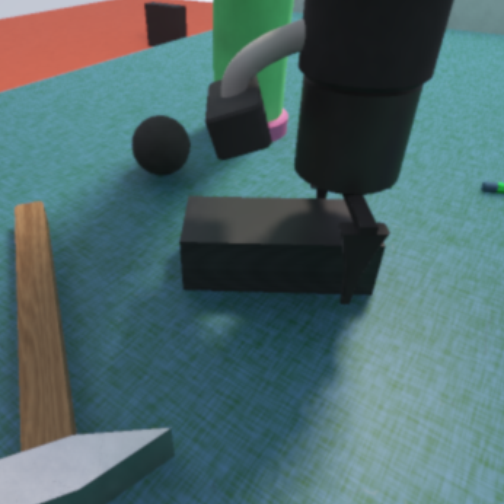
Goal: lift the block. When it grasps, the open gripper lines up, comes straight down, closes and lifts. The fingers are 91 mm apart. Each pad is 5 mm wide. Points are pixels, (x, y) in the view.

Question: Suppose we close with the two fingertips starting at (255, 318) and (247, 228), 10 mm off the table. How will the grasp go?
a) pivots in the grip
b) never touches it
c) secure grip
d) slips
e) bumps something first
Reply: c
